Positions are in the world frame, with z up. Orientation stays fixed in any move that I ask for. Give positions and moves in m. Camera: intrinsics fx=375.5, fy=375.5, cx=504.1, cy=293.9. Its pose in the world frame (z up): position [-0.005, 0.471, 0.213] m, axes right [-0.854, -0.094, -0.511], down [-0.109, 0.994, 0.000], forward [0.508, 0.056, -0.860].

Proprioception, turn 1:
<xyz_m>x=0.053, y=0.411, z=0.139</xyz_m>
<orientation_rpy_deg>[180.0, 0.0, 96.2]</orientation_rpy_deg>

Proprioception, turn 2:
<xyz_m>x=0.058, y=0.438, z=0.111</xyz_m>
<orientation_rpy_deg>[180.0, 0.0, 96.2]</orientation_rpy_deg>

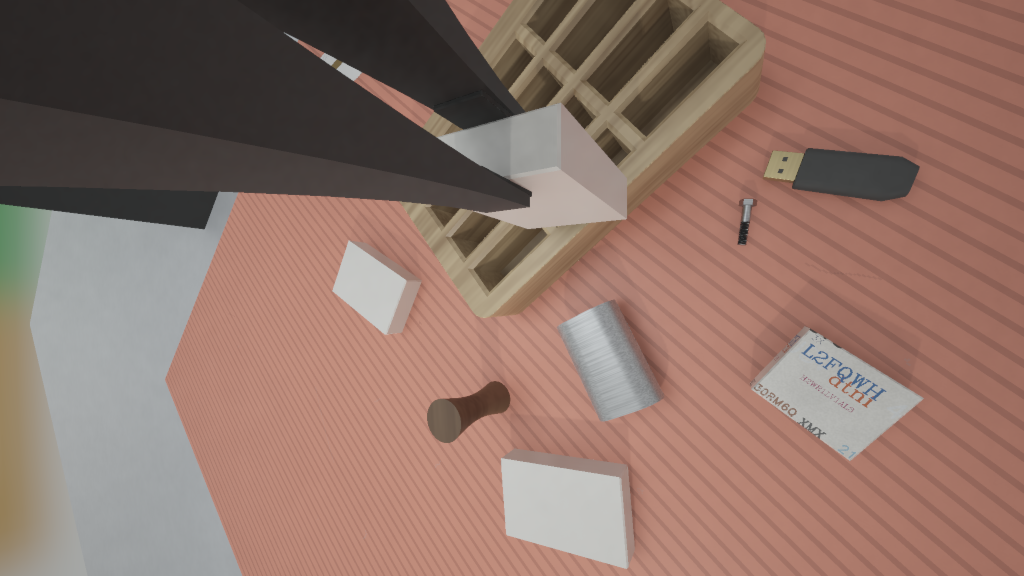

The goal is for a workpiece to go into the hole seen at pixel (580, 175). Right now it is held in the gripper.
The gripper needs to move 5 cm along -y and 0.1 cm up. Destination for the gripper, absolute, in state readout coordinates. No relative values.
x=0.058, y=0.388, z=0.112
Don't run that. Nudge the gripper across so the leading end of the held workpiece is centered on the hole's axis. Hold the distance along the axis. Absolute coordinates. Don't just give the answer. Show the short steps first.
Now at x=0.058, y=0.438, z=0.111
Move by x=0.005, y=-0.018, z=0.000
x: 0.058 + 0.005 = 0.063
y: 0.438 - 0.018 = 0.420
z: 0.111 + 0.000 = 0.111
Final answer: x=0.063, y=0.420, z=0.111
